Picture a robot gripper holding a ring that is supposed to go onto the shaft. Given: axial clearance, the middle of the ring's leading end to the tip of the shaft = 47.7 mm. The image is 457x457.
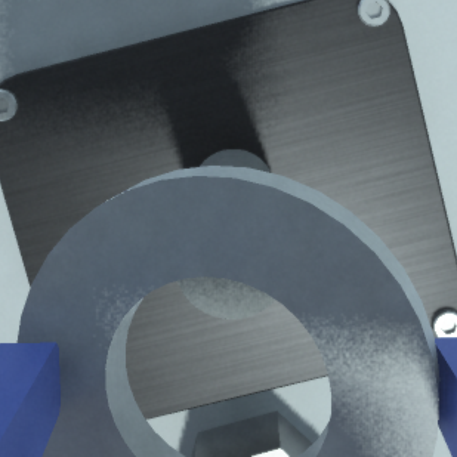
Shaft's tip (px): [231, 263]
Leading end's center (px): [228, 367]
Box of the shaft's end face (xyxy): [174, 207, 288, 318]
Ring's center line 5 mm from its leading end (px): [215, 389]
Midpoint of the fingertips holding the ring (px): [244, 371]
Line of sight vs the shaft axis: 17.0°
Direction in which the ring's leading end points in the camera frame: [0.24, -0.11, 0.96]
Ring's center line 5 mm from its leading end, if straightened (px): [228, 389]
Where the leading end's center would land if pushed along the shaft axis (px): [232, 238]
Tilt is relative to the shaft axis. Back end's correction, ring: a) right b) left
a
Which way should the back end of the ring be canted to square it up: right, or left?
It should be canted right.
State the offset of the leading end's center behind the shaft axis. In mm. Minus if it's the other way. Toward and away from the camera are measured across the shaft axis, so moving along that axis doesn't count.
-3.9
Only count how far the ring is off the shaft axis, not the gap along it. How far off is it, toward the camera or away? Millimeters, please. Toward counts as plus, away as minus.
+3.9 mm
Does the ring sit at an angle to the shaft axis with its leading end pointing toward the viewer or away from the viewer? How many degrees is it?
Toward, 0.5°
